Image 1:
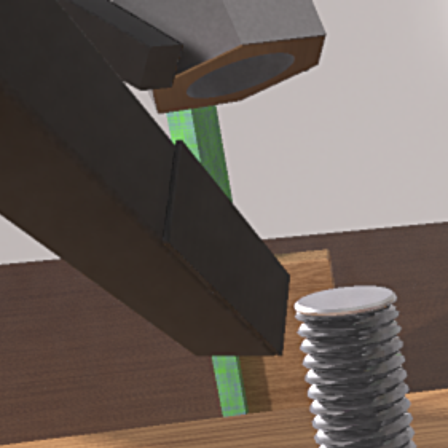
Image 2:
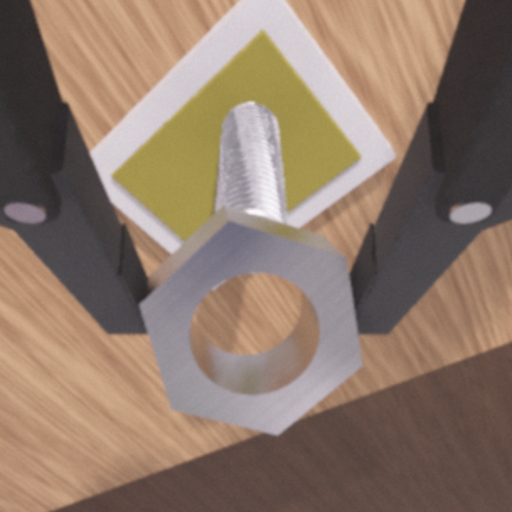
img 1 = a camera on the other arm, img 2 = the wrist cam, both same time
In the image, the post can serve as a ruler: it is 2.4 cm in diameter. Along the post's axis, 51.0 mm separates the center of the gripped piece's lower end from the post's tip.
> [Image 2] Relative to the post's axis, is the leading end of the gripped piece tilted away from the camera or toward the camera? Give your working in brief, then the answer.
Leading end at (246, 303)
20 mm back along its center line: (255, 335)
If it were straight, that would be at (246, 367)
The difference has a component of 27.0 px toward the camera
At about 3.75 px/mm, that's 27.0 / 3.75 = 7.2 mm
Its rear end leans asin(7.2 / 20) = 21° that way, so its leading end points away from the camera
So: away
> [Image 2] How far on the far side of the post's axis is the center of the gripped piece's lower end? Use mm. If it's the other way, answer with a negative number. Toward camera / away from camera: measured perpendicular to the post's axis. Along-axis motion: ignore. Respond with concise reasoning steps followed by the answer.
Image 2: leading end at (246, 303), post at (251, 244)
Image 1: leading end at (241, 75), post at (345, 297)
Let g be the gap along the axis, d the offset away from image 2's camera, and s the offset to the right in image 2
s ≈ -1.2 mm
In image 2 it looks 12.9 mm out along the axis: 0.54 g + 0.84 d + 0.01 s = 12.9
In image 1 it looks 51.6 mm out along the axis: 0.97 g - 0.12 d + 0.19 s = 51.6
Solving: g = 51.3 mm, d = -17.6 mm
So: -17.6
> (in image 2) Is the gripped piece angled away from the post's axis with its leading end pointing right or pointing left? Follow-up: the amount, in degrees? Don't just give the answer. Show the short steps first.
Leading end at (246, 303)
20 mm back along its center line: (255, 335)
If it were straight, that would be at (246, 367)
The difference has a component of 8.5 px right
At about 5.19 px/mm, that's 8.5 / 5.19 = 1.6 mm
Its rear end leans asin(1.6 / 20) = 5° that way, so its leading end points left
So: left, 5 deg
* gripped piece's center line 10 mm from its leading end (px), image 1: (222, 33)
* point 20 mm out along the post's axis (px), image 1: (332, 212)
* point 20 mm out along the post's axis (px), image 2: (251, 283)
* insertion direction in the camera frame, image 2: [0.00, -0.69, 0.73]
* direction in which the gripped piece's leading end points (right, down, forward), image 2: [-0.08, -0.38, 0.92]
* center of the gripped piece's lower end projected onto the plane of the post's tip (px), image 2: (247, 192)
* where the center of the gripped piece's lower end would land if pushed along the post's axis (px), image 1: (277, 297)
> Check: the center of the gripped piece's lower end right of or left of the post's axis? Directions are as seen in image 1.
left
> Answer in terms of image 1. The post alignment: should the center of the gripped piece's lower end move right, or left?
right
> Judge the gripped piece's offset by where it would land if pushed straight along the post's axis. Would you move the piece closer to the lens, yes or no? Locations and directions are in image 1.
Yes
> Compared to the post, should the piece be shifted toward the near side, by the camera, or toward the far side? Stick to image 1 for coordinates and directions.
Toward the near side, 8.9 mm.
